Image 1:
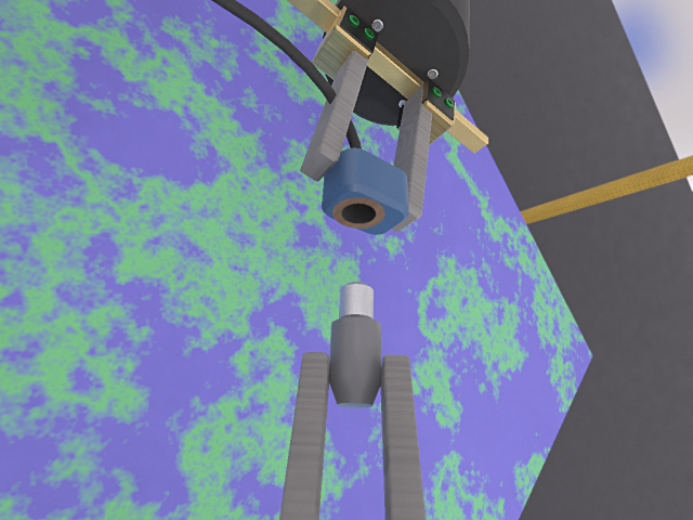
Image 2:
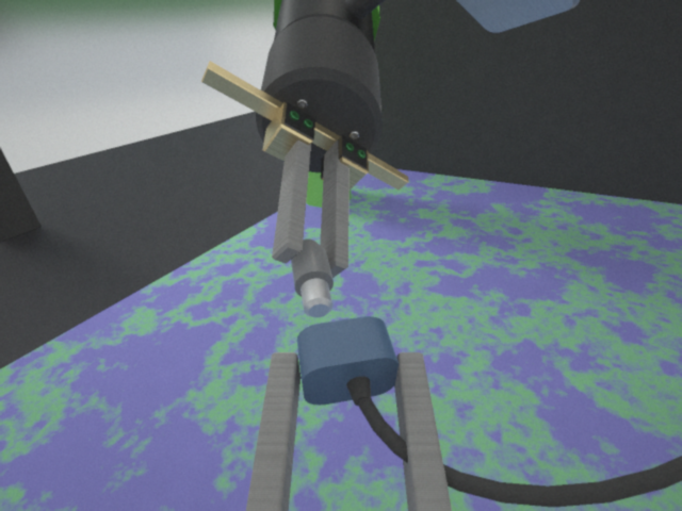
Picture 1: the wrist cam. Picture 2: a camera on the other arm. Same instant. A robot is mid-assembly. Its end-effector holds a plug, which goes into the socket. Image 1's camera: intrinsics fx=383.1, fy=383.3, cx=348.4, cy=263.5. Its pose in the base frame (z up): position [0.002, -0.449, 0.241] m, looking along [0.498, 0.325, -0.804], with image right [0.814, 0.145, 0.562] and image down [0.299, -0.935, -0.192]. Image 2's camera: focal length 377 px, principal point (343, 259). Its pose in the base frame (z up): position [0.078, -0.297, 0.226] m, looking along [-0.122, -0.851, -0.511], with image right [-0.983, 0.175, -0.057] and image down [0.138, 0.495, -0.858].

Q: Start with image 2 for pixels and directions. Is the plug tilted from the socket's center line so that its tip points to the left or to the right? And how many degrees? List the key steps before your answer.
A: Tip at (318, 311)
30 mm back along its center line: (309, 260)
If it were straight, that would be at (309, 260)
The difference has a component of 0.4 px to the left
At about 2.25 px/mm, that's 0.4 / 2.25 = 0.2 mm
Its back end leans asin(0.2 / 30) = 0° that way
Answer: 0°

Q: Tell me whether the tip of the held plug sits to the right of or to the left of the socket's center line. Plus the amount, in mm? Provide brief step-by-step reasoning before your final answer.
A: Tip at (318, 311), socket at (347, 337)
Gap along the axis ≈ 21.7 mm
Pushed straight in, it lands at (327, 358)
Its miss has a component of 23.8 px to the left
Scale that way ≈ 2.96 px/mm
Offset = 23.8 / 2.96 = 8.0 mm
Answer: Left, 8.0 mm

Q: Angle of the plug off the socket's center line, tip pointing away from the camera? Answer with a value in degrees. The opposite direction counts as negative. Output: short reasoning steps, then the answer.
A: Tip at (318, 311)
30 mm back along its center line: (309, 260)
If it were straight, that would be at (309, 260)
The difference has a component of 0.2 px nearer to the camera
At about 1.67 px/mm, that's 0.2 / 1.67 = 0.1 mm
Its back end leans asin(0.1 / 30) = 0° that way
Answer: 0

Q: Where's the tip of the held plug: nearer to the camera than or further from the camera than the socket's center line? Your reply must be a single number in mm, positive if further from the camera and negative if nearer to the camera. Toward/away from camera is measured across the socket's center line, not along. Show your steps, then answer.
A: Image 2: tip at (318, 311), socket at (347, 337)
Image 1: tip at (356, 286), socket at (358, 213)
Let g be the gap along the axis, d the offset away from image 2's camera, and s the offset to the right in image 2
s ≈ -8.0 mm
In image 2 it looks 12.3 mm out along the axis: 0.81 g - 0.58 d - 0.02 s = 12.3
In image 1 it looks 24.8 mm out along the axis: 0.81 g + 0.44 d - 0.38 s = 24.8
Solving: g = 21.7 mm, d = 9.4 mm
Answer: 9.4
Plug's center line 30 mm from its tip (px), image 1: (355, 375)
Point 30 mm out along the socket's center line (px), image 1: (356, 294)
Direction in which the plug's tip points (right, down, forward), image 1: [0.03, -0.88, 0.48]
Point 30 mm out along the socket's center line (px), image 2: (332, 275)
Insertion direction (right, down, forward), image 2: [0.18, 0.65, -0.73]
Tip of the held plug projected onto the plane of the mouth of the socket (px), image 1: (358, 233)
